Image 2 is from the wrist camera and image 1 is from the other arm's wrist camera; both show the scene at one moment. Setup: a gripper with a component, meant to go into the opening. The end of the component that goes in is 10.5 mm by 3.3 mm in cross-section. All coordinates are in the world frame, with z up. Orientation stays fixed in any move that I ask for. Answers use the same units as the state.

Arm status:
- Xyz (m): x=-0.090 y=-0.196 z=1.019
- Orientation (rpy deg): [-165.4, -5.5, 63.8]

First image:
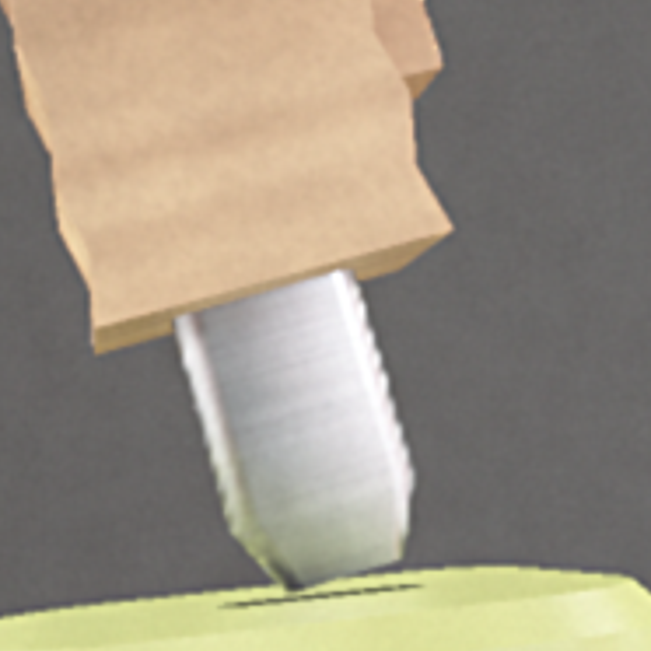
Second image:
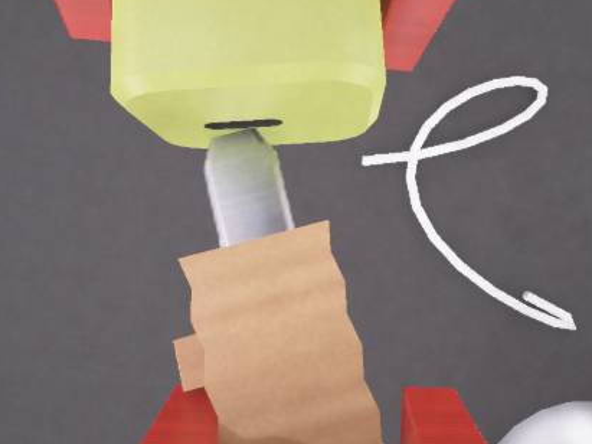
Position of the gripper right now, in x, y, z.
x=-0.090 y=-0.196 z=1.019
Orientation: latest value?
[-165.4, -5.5, 63.8]
